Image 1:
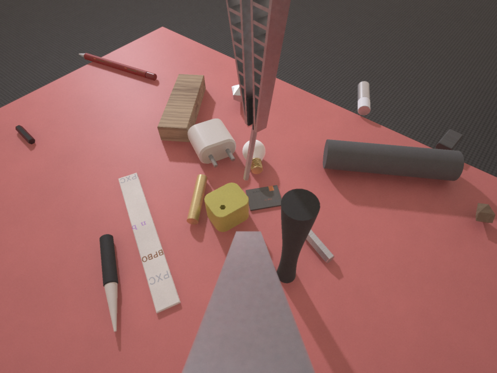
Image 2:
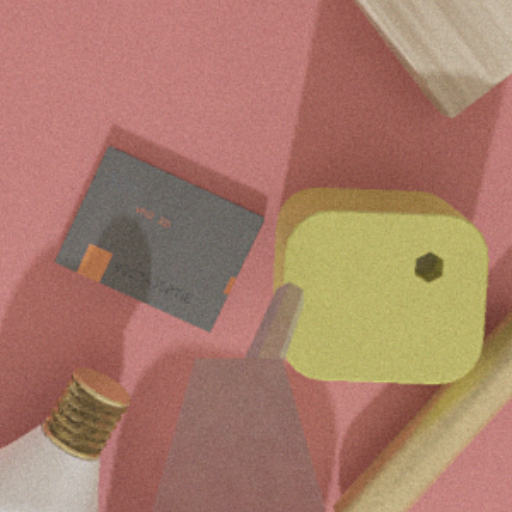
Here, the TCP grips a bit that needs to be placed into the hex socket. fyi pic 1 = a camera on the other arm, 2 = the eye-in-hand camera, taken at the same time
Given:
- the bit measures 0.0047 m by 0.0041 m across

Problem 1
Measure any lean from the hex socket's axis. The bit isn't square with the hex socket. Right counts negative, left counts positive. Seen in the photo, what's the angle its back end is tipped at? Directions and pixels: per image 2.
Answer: 9.8°
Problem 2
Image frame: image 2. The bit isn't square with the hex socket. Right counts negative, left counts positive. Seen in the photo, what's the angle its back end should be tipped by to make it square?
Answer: -9.8°
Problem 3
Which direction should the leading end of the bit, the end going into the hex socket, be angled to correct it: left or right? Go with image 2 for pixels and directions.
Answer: left
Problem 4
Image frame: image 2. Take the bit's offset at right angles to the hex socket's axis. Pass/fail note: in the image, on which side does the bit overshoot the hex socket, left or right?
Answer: Left
